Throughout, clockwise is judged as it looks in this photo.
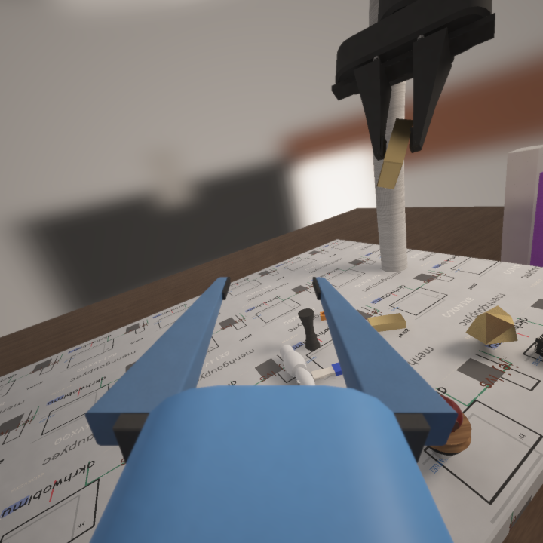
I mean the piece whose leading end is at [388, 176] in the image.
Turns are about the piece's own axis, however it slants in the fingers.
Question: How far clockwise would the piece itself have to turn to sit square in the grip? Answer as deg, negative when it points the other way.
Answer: -25
